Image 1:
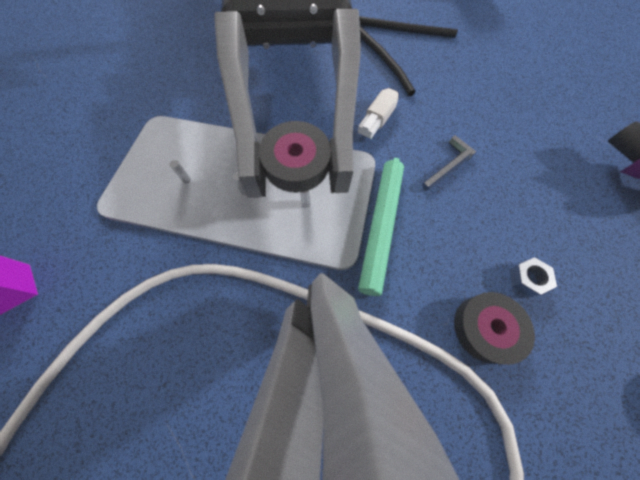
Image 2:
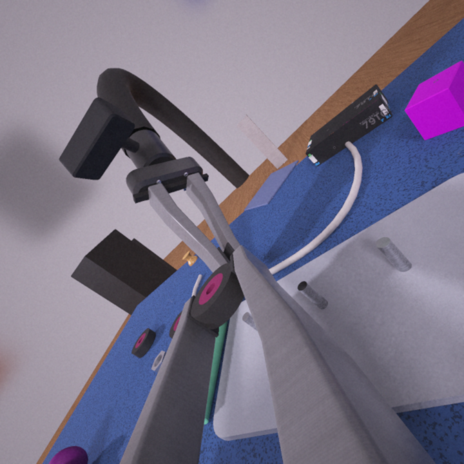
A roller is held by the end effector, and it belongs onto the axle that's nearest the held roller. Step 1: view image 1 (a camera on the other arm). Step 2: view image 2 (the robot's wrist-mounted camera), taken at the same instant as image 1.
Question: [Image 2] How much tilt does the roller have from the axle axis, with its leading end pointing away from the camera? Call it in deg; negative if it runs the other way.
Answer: -4

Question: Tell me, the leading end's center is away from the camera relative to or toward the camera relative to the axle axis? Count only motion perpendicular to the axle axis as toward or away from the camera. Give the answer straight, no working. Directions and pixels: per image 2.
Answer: toward

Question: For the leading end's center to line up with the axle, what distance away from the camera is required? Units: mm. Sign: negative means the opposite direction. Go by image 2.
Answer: 5
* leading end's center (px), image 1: (296, 164)
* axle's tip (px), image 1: (304, 189)
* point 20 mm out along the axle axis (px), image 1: (302, 169)
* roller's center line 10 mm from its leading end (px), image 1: (295, 153)
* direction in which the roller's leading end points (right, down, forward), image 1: [-0.02, 0.34, 0.94]
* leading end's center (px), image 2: (227, 300)
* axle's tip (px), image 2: (245, 316)
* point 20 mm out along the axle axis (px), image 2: (223, 299)
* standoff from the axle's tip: 20 mm
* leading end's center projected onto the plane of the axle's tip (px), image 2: (249, 318)
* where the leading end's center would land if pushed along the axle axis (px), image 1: (299, 183)

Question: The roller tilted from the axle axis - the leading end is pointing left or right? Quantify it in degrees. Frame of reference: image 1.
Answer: 1 deg left

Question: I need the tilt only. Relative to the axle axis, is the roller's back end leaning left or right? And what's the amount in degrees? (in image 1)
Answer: 1 deg right
